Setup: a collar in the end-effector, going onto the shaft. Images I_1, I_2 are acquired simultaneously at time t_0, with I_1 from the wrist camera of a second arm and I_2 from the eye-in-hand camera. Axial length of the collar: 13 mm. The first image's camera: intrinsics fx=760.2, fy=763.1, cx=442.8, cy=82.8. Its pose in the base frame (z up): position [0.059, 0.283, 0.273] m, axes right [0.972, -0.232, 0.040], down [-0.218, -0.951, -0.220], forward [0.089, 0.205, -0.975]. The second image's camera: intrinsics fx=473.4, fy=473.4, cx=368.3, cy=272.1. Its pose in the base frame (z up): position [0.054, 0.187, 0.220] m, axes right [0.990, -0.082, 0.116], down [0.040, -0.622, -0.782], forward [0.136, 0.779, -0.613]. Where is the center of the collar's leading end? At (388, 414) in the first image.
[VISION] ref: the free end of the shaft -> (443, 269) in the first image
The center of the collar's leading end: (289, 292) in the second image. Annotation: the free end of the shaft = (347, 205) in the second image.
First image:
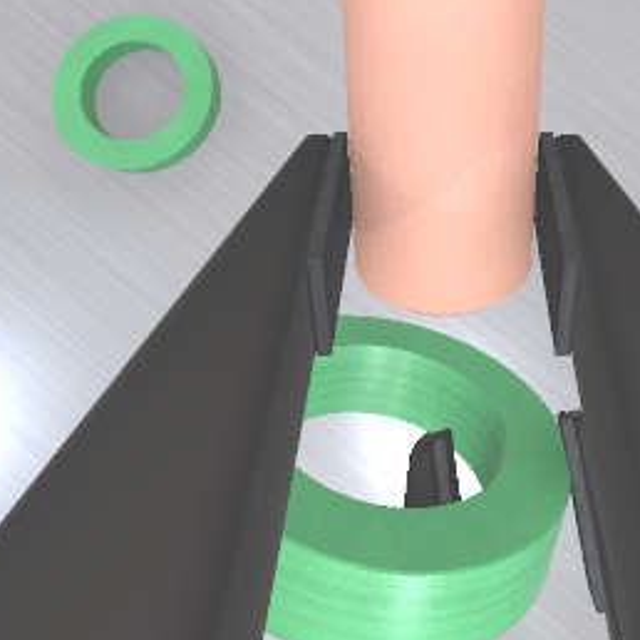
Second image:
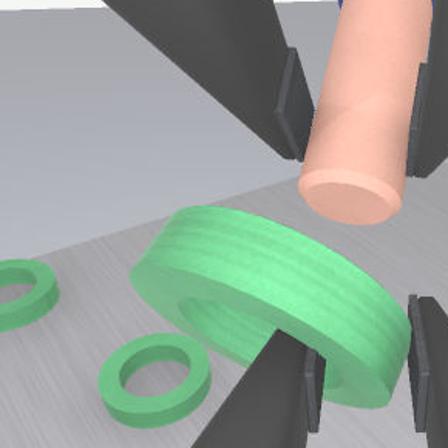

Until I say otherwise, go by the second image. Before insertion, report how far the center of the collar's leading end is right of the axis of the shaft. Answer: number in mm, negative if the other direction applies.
-8.2

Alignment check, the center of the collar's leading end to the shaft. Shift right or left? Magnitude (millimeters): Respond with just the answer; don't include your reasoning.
right, 8.2 mm

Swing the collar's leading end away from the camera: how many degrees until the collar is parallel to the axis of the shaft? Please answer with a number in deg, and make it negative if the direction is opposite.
-7

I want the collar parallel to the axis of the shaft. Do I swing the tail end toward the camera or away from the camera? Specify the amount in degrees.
away, 7 degrees

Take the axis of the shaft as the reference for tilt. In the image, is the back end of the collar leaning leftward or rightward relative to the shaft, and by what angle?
Leftward, 14°

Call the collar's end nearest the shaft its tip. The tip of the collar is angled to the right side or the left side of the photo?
It is angled to the right side.

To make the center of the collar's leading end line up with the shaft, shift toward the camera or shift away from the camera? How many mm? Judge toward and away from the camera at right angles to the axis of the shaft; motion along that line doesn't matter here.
away, 0.8 mm
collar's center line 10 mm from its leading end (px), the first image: (375, 473)
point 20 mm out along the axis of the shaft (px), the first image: (443, 385)
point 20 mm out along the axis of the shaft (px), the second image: (330, 288)
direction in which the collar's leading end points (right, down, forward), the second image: [0.38, -0.81, 0.44]
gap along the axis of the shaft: 23.0 mm
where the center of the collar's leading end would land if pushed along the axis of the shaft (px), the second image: (312, 195)
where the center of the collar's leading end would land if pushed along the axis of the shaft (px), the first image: (384, 280)

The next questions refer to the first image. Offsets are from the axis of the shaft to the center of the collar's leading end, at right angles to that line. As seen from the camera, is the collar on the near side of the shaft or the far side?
near

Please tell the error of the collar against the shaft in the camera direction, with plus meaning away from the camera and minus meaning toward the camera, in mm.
-2.1 mm
